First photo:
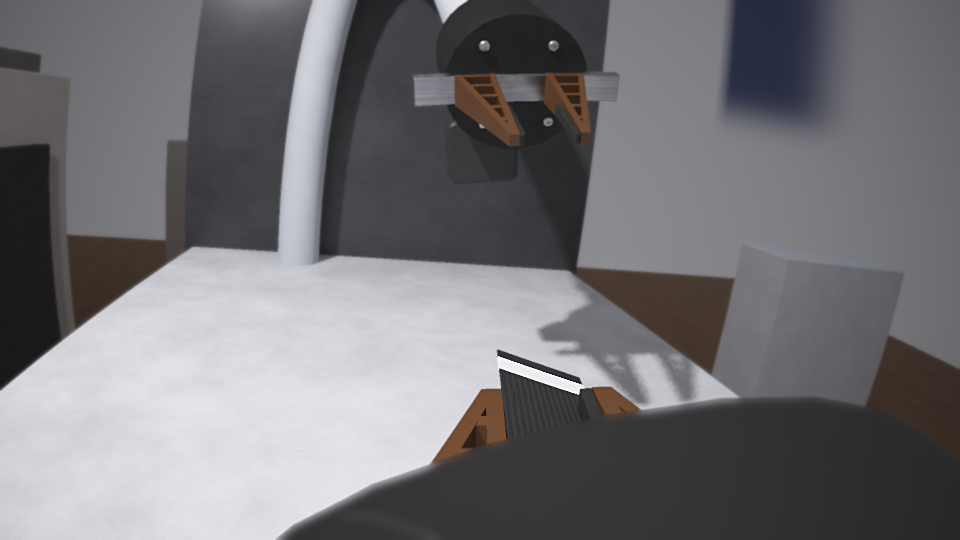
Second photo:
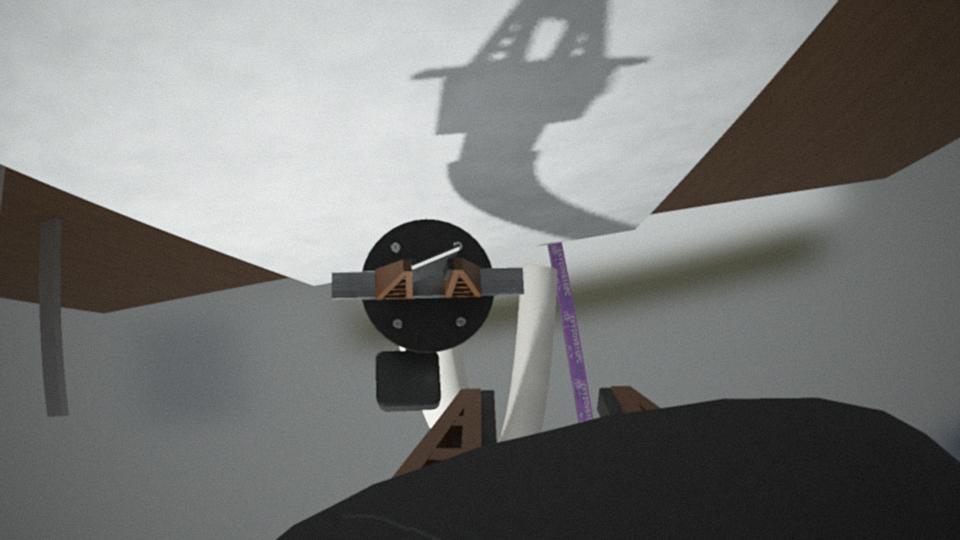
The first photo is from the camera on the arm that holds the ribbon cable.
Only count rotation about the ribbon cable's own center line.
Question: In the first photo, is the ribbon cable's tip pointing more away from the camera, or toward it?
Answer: Away

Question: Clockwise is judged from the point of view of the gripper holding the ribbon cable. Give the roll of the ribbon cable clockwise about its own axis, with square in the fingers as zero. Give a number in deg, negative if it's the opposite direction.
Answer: 21

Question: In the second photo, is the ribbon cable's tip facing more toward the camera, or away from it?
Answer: Toward
